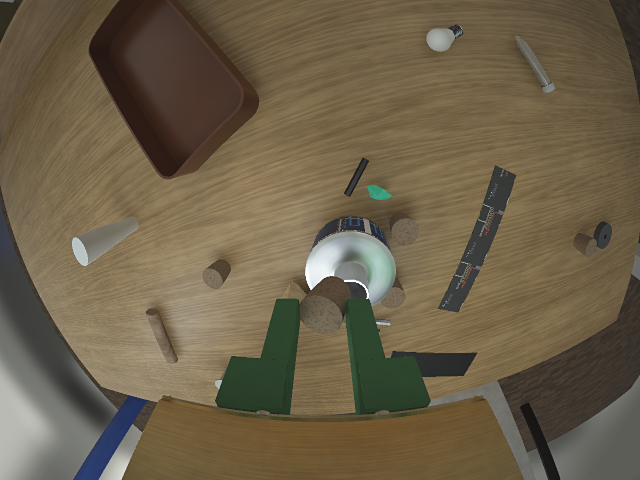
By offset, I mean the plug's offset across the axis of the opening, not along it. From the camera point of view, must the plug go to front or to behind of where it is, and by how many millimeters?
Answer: To behind, 17.2 mm

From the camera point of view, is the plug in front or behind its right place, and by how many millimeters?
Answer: In front, 17.2 mm

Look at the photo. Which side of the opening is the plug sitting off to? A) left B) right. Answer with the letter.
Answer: A

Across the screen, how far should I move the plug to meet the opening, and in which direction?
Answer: 10.5 mm to the right

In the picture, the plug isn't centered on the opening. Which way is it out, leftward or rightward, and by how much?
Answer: Leftward, 10.5 mm

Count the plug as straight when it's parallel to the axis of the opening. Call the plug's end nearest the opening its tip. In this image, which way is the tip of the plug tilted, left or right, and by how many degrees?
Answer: Right, 12 degrees

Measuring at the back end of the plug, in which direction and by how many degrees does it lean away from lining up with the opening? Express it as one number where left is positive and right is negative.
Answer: +12°
